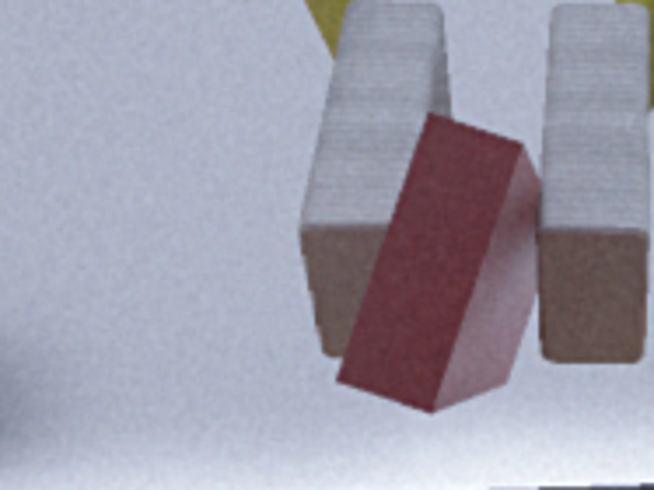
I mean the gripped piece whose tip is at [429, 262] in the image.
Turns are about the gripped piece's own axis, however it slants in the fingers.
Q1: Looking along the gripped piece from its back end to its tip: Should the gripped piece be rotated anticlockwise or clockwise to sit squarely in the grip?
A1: clockwise
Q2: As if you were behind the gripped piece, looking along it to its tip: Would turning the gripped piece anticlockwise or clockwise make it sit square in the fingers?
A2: clockwise
